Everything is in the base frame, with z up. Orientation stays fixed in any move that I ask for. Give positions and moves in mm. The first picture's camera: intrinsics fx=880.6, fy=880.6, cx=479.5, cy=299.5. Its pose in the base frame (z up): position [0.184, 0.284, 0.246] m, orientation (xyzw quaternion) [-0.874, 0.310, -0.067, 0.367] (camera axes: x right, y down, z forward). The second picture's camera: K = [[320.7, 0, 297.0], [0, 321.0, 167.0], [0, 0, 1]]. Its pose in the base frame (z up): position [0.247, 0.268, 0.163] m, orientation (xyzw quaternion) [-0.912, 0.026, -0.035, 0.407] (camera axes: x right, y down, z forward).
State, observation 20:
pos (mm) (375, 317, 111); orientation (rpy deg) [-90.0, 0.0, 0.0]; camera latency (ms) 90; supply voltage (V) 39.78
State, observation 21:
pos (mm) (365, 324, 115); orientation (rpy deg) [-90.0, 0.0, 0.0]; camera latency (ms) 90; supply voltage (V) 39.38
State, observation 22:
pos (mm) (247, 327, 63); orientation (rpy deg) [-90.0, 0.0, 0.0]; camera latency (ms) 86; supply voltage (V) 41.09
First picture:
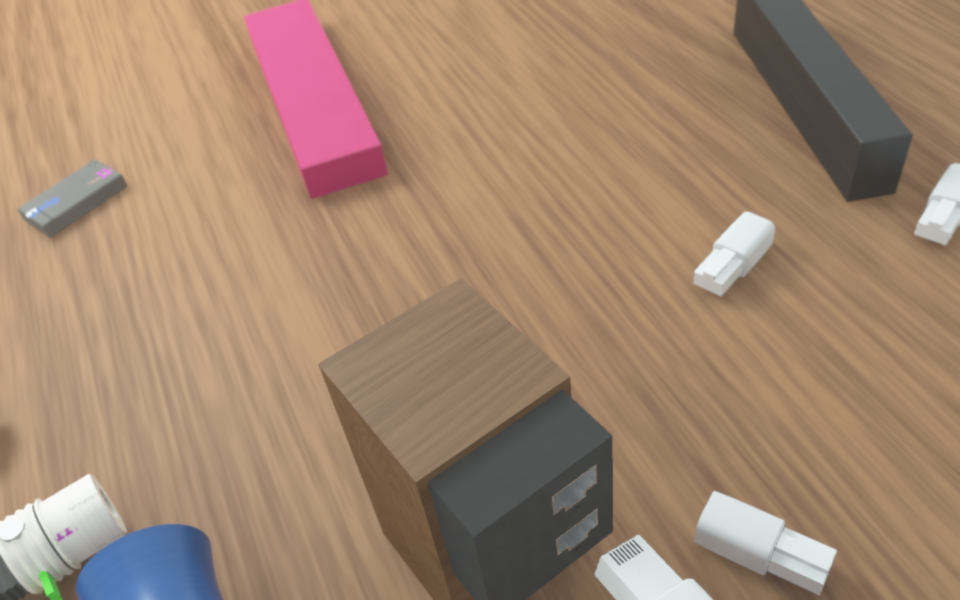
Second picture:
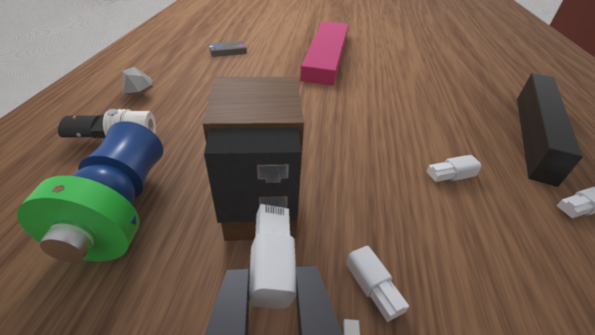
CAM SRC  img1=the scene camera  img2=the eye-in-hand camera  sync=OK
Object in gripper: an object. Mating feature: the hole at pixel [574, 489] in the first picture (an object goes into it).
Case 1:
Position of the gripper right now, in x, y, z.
(247, 327, 63)

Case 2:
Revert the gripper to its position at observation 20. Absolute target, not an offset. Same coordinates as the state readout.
(375, 317, 111)
